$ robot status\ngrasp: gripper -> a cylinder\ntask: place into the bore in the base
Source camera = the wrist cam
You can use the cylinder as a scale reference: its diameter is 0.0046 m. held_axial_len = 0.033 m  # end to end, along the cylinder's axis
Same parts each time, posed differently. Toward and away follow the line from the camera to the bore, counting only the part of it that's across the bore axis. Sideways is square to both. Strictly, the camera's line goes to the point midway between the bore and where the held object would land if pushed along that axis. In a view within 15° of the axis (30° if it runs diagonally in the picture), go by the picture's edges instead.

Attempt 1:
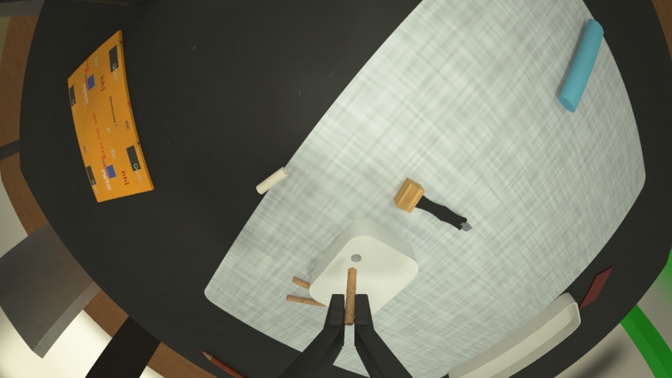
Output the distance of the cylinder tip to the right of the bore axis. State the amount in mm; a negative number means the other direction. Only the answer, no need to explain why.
-2.1

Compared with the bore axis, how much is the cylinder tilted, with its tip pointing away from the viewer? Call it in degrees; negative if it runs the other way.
-12

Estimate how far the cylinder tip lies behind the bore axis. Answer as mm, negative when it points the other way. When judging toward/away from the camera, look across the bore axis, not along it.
-6.2

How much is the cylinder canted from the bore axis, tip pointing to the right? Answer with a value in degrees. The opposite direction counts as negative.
2
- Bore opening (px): (356, 258)
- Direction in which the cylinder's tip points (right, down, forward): [0.09, -0.56, 0.83]

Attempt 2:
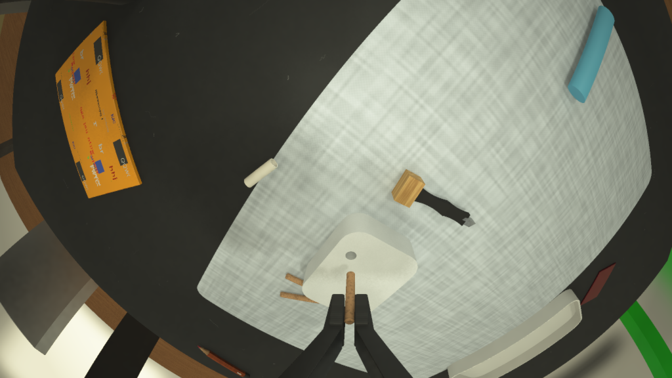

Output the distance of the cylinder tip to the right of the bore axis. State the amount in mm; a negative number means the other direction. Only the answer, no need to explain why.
0.1

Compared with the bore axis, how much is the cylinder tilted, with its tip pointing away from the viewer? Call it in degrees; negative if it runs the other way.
0

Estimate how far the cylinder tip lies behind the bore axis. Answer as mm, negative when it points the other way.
4.2

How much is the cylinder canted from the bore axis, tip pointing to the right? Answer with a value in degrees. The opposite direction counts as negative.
0
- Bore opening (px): (350, 255)
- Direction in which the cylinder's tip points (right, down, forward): [0.06, -0.42, 0.90]

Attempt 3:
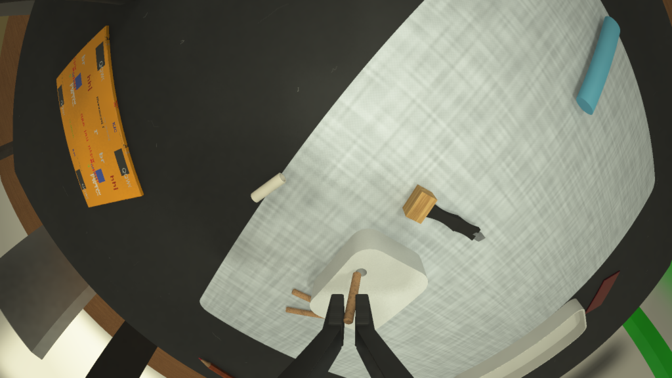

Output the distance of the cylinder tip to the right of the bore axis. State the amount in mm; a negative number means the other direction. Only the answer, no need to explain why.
-2.2

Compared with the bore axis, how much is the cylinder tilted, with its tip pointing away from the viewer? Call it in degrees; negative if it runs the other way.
-2

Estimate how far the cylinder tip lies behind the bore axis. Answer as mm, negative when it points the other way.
-1.4

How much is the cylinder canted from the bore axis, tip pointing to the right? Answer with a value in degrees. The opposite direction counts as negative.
7
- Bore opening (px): (361, 272)
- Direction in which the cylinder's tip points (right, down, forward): [0.19, -0.42, 0.89]

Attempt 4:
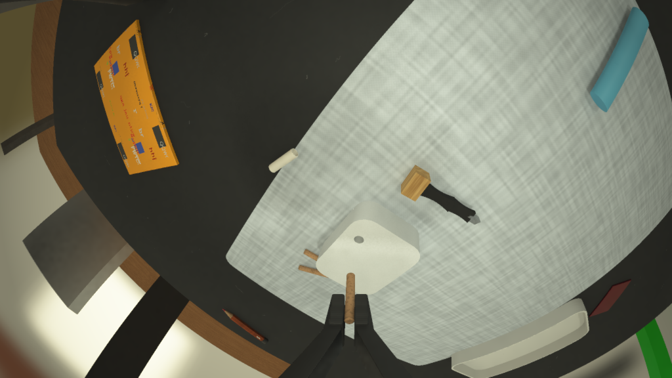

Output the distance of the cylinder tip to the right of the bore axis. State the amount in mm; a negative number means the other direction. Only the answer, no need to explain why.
0.3

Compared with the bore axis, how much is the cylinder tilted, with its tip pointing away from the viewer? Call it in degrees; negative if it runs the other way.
10

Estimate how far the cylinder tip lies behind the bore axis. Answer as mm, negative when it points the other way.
0.6

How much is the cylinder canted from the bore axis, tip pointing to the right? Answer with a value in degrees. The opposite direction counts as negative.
-8
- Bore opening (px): (358, 239)
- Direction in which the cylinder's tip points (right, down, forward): [0.07, -0.38, 0.92]

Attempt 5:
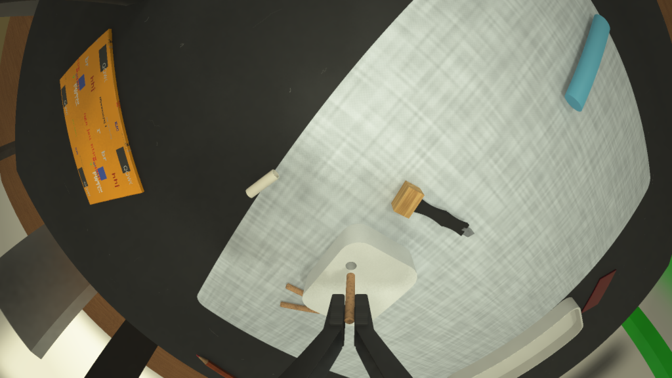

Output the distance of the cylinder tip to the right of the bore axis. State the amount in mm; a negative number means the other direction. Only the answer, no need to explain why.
0.0

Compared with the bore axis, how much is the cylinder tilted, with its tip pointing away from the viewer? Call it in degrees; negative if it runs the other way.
0

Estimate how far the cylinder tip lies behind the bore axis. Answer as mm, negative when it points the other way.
0.0

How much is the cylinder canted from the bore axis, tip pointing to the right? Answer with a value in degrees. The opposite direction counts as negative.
0
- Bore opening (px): (351, 265)
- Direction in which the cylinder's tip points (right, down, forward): [0.07, -0.38, 0.92]

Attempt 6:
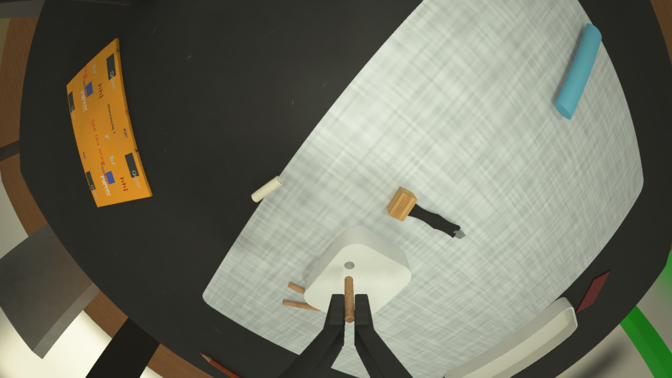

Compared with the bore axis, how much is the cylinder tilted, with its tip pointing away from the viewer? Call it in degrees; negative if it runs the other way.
7

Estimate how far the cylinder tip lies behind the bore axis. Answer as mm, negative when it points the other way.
-4.3

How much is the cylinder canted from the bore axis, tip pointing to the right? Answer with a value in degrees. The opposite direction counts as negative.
-2
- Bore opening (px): (349, 265)
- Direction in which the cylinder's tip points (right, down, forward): [0.03, -0.27, 0.96]

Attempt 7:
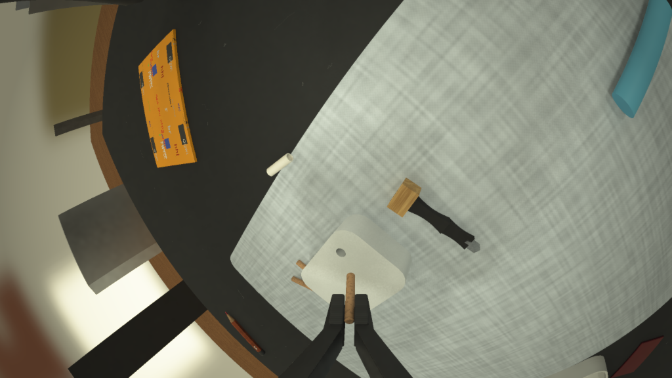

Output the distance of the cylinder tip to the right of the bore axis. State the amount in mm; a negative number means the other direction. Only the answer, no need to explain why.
12.0

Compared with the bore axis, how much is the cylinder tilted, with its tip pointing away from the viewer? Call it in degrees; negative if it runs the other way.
10

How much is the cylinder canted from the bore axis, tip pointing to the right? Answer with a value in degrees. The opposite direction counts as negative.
-19
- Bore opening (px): (340, 252)
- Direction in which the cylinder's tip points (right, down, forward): [0.07, -0.38, 0.92]

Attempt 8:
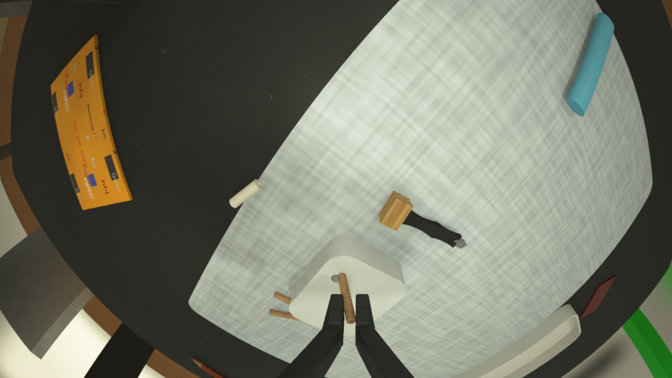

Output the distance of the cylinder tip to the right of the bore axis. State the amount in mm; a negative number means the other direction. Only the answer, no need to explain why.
2.7

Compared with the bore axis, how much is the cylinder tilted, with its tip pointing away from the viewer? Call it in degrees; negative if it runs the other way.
1

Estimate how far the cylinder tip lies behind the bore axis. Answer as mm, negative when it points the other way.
-3.4

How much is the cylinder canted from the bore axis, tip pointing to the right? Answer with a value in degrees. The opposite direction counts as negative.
-10
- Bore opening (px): (336, 278)
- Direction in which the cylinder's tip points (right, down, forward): [-0.12, -0.38, 0.92]
